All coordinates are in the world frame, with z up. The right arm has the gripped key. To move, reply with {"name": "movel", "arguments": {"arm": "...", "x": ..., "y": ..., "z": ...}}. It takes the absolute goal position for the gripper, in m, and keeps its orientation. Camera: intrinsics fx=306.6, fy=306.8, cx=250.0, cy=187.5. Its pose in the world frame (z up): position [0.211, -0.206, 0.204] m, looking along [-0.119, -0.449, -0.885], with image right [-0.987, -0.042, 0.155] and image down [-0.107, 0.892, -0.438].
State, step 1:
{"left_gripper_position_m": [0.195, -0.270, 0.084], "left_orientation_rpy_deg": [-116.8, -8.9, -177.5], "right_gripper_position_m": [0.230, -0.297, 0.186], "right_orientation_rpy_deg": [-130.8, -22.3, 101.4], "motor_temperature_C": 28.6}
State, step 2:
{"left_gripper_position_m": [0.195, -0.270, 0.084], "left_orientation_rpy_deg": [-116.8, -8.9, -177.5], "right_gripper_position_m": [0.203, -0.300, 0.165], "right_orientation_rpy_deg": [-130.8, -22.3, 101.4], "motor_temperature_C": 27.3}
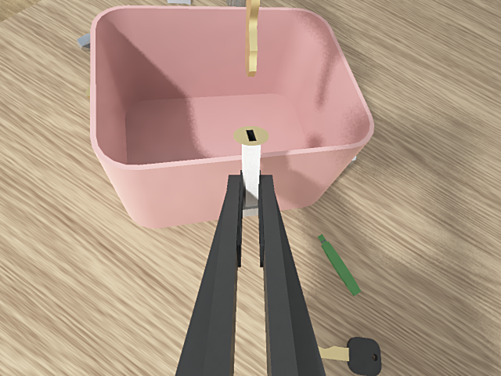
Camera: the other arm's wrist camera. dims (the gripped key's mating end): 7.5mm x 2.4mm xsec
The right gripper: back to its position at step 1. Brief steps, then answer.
Now at [0.203, -0.300, 0.165]
Move by [0.027, 0.003, 0.021]
x: 0.203 + 0.027 = 0.230
y: -0.300 + 0.003 = -0.297
z: 0.165 + 0.021 = 0.186
So: {"name": "movel", "arguments": {"arm": "right", "x": 0.230, "y": -0.297, "z": 0.186}}

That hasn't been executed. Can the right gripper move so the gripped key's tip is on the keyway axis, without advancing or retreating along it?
{"name": "movel", "arguments": {"arm": "right", "x": 0.202, "y": -0.296, "z": 0.167}}

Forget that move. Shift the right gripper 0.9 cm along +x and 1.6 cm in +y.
{"name": "movel", "arguments": {"arm": "right", "x": 0.212, "y": -0.284, "z": 0.165}}
